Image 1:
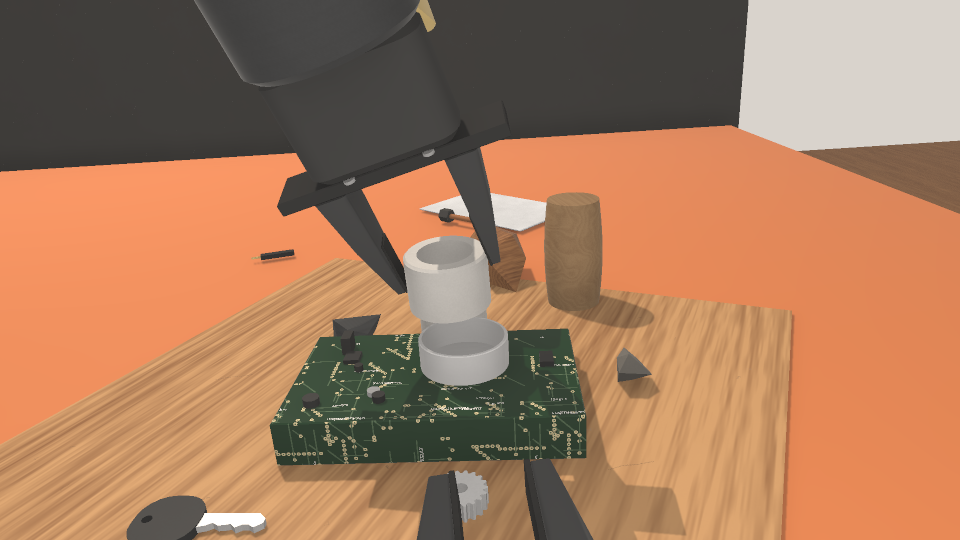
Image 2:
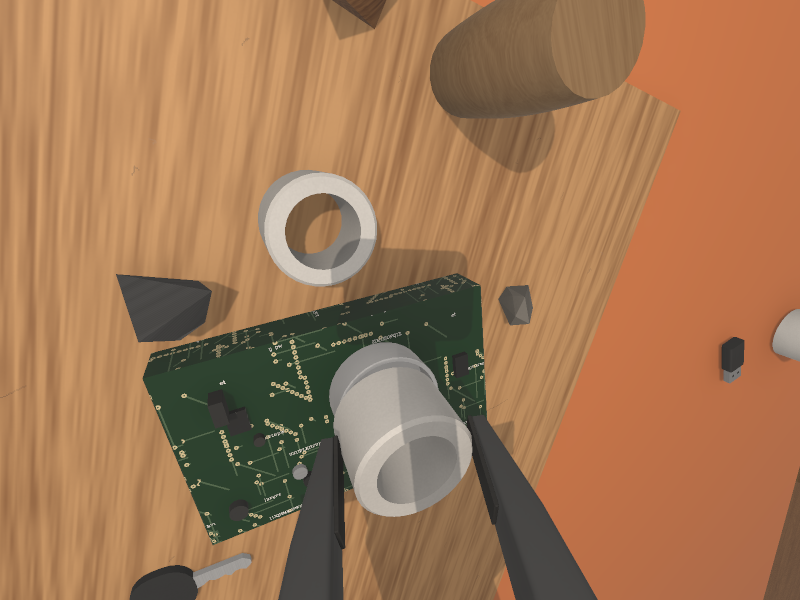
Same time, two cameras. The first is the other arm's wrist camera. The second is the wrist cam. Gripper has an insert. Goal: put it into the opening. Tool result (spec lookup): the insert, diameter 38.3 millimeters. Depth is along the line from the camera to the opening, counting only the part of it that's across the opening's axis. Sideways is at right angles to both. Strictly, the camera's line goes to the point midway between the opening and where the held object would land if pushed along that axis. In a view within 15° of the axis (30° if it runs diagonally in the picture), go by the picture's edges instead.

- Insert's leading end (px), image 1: [450, 302]
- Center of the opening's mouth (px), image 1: [463, 335]
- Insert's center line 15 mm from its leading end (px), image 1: [447, 273]
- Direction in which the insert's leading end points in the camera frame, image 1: [0.09, 0.89, 0.44]
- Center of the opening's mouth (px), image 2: [390, 406]
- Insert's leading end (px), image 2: [387, 414]
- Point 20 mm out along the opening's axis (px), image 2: [411, 438]
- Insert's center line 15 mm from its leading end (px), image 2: [404, 444]
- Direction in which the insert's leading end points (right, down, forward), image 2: [-0.36, -0.41, 0.84]
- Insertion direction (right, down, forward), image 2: [-0.37, -0.31, 0.87]
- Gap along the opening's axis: 0.0137 m
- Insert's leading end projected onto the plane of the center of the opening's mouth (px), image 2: [374, 394]
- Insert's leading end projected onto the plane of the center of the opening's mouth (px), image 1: [452, 328]
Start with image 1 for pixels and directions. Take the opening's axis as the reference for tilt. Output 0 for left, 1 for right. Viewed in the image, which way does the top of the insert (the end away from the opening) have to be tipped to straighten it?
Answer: 1
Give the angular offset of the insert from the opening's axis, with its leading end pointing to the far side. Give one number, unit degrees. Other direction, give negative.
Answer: 5
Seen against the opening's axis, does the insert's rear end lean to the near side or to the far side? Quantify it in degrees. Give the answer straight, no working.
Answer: 5° to the near side
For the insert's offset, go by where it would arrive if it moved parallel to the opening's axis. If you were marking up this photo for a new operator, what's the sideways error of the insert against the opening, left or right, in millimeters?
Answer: Left, 4.6 mm
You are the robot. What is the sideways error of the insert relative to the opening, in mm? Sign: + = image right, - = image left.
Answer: -4.6 mm
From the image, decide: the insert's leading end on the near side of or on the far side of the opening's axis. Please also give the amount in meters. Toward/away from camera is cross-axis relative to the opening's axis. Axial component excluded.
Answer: 0.0084 m to the far side
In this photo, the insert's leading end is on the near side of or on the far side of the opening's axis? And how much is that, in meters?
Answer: 0.0084 m to the far side
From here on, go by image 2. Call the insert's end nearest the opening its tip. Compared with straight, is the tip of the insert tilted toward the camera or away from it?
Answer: The tip is tilted 5° toward the camera.
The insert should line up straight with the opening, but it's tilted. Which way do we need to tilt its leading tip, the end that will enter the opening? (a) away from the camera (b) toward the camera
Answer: a
